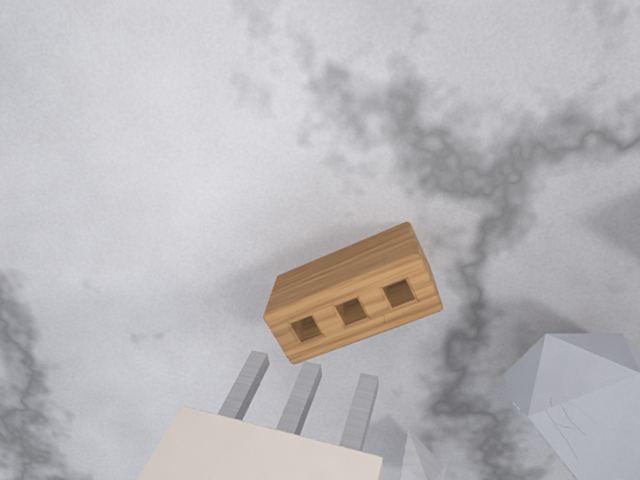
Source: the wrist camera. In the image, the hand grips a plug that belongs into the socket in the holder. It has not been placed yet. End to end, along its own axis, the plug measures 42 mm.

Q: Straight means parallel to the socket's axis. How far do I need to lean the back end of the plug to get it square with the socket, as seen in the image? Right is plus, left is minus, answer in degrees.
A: 13°

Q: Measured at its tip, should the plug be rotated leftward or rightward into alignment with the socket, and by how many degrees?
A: Leftward, 13°

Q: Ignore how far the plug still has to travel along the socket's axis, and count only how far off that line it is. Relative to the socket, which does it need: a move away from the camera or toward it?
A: toward

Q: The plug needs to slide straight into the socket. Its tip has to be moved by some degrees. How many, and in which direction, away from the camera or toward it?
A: 16 degrees, away from the camera.

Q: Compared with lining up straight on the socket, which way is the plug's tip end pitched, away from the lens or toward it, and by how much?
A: Toward the lens, 16°

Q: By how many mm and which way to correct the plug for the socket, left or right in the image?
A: 7 mm right

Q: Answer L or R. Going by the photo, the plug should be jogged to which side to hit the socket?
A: R

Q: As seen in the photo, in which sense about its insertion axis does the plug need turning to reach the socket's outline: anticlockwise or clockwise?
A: anticlockwise

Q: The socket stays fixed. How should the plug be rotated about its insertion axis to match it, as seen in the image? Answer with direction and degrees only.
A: counterclockwise 24 degrees

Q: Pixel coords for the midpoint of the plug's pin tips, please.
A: (313, 368)

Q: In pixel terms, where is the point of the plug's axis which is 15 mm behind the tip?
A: (287, 433)

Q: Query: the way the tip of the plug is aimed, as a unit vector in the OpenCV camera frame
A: [0.31, -0.59, 0.75]

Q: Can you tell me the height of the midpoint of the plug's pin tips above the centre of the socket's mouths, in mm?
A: 16

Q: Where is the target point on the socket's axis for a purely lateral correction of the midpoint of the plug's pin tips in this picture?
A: (350, 354)

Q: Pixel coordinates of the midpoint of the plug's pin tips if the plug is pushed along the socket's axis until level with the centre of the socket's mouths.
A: (319, 326)

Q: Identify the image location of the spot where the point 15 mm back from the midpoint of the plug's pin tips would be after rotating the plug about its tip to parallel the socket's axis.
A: (305, 421)

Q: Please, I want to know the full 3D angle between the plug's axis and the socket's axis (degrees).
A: 20
